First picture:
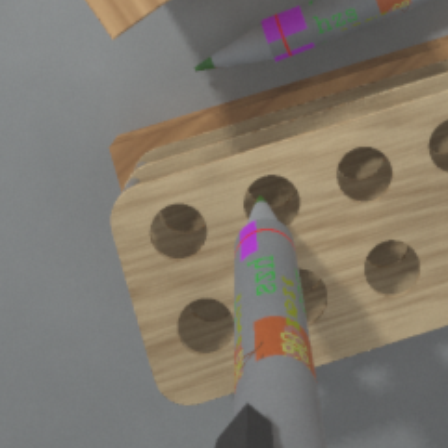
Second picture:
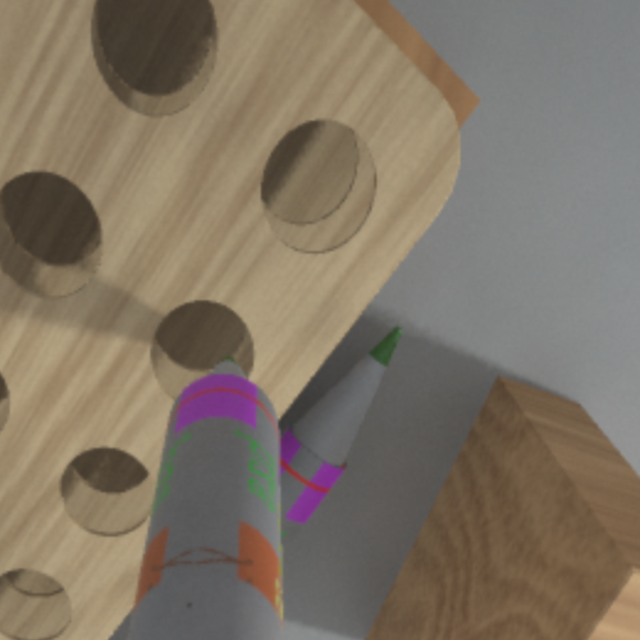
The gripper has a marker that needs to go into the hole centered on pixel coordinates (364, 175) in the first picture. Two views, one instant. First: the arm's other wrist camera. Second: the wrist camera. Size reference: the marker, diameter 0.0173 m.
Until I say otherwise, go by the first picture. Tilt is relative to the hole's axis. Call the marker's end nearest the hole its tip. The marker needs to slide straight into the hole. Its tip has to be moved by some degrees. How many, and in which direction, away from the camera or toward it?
3 degrees, away from the camera.

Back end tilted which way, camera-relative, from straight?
Away from the camera.

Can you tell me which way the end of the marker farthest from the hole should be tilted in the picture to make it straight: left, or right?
Left

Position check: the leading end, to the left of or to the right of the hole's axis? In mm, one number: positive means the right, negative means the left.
-35

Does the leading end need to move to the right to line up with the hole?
Yes

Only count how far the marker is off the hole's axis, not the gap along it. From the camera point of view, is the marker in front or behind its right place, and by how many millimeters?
Behind, 2 mm

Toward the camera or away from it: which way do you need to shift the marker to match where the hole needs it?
Toward
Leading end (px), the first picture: [260, 198]
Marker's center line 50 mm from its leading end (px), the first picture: [267, 288]
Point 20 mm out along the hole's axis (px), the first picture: [372, 200]
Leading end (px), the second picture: [229, 360]
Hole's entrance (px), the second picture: [107, 493]
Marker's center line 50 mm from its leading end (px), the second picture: [218, 487]
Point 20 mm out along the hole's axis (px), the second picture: [103, 543]
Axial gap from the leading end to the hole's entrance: 2 mm
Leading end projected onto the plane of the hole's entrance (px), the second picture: [228, 355]
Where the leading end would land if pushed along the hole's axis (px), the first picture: [260, 195]

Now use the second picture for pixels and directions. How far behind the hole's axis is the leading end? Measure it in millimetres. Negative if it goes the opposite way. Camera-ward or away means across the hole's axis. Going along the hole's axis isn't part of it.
-26
